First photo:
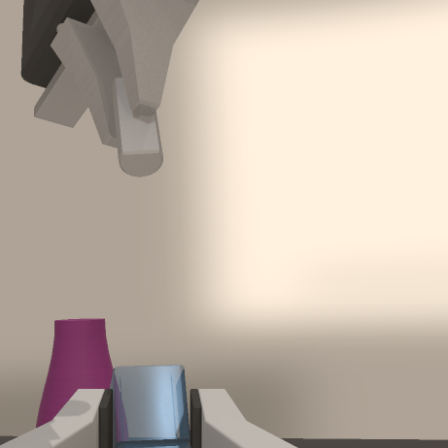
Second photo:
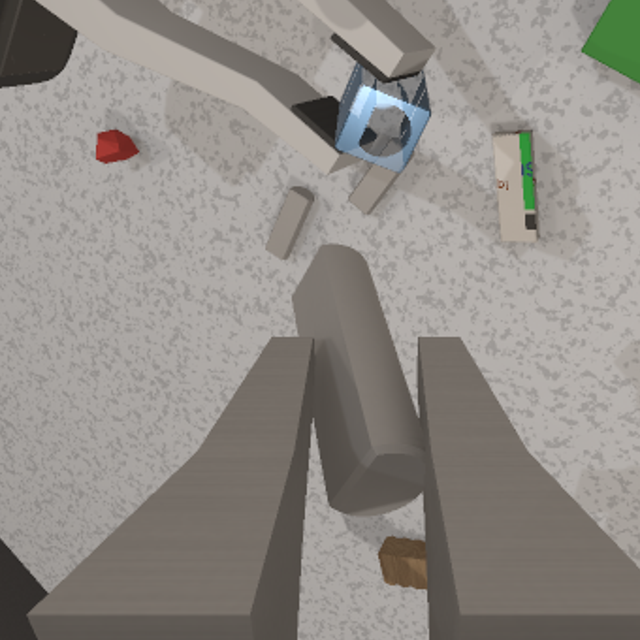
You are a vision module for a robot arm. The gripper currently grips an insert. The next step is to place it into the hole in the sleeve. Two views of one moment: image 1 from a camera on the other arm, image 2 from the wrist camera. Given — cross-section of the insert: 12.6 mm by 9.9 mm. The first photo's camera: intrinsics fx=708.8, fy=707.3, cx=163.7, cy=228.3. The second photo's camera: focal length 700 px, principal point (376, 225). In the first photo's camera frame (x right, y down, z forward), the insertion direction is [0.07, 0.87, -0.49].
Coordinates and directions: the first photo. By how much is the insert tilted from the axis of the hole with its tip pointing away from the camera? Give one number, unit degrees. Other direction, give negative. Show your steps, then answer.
Tip at (141, 161)
20 mm back along its center line: (135, 117)
If it were straight, that would be at (137, 106)
The difference has a component of 9.9 px away from the camera
At about 2.15 px/mm, that's 9.9 / 2.15 = 4.6 mm
Its tail end leans asin(4.6 / 20) = 13° that way, so its tip points towards the camera
Answer: -13
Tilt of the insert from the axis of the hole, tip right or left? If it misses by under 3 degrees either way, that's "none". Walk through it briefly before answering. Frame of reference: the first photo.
Tip at (141, 161)
20 mm back along its center line: (135, 117)
If it were straight, that would be at (137, 106)
The difference has a component of 2.2 px left
At about 3.37 px/mm, that's 2.2 / 3.37 = 0.7 mm
Its tail end leans asin(0.7 / 20) = 2° that way, so its tip points right
Answer: none
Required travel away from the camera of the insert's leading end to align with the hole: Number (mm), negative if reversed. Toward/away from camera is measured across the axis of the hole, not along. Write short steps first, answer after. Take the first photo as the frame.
The first photo: tip at (141, 161), hole at (145, 376)
The second photo: tip at (326, 274), hole at (382, 130)
Let g be the gap along the axis, d the offset away from the first photo's camera, and s the offset to the right in the first photo
s ≈ 2.4 mm
In the first photo it looks 58.8 mm out along the axis: 0.95 g - 0.31 d = 58.8
In the second photo it looks -8.7 mm across the axis (right is positive): 0.85 d - 0.53 s = -8.7
Solving: g = 59.0 mm, d = -8.7 mm
Answer: 8.7
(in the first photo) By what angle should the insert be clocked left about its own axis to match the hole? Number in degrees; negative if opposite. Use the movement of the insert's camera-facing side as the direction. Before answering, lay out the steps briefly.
Across its tip, its midline runs from (121, 162) to (161, 160)
Matched to the hole, that would run from (121, 161) to (160, 162)
So it's rolled about 5° left
Answer: -5
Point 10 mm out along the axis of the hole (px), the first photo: (143, 338)
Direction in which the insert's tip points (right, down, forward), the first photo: [0.10, 0.73, -0.68]
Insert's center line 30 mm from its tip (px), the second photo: (367, 438)
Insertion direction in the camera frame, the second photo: [0.00, -0.52, 0.86]
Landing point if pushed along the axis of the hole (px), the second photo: (342, 120)
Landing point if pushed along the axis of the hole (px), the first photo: (155, 364)
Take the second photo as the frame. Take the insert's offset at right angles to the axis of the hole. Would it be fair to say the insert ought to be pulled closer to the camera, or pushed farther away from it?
pushed
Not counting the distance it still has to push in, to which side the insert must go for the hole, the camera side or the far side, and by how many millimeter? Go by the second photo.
To the far side, 1.9 mm.
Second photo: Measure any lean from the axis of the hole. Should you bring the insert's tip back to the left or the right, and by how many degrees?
The right, 13°
